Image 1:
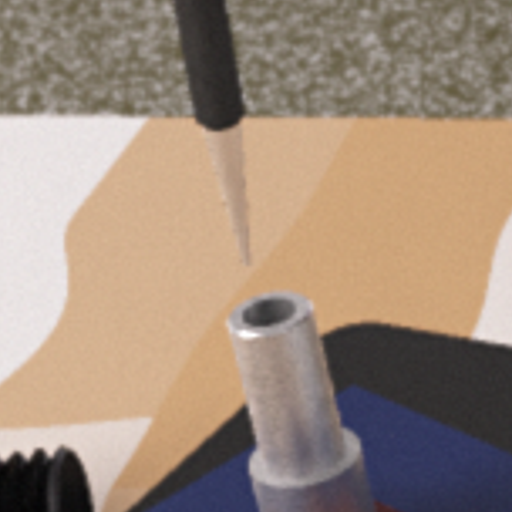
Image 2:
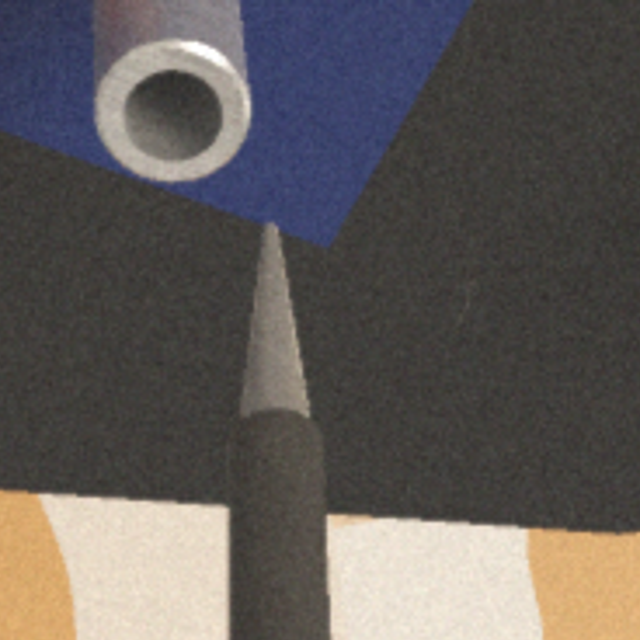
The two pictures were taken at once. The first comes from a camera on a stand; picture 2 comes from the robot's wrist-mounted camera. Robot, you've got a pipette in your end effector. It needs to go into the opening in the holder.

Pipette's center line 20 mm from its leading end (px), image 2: (274, 405)
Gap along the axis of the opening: 1.7 mm
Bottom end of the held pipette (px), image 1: (247, 264)
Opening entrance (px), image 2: (173, 117)
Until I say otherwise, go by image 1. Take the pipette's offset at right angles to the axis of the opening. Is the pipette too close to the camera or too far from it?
Too far
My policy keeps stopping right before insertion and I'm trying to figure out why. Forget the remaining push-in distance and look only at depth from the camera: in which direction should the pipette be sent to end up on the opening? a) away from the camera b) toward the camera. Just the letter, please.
b
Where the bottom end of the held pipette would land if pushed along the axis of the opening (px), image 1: (249, 275)
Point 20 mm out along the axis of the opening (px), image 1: (238, 187)
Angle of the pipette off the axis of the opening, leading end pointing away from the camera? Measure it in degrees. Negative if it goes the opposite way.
1
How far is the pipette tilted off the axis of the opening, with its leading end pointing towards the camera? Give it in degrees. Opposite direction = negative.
-1
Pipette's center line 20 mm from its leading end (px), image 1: (224, 141)
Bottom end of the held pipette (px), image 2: (270, 228)
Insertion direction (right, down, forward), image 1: [0.09, 0.85, 0.52]
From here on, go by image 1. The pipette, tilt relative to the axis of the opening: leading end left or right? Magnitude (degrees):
3° left
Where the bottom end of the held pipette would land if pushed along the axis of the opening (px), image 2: (269, 214)
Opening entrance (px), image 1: (269, 312)
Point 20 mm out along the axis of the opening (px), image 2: (185, 292)
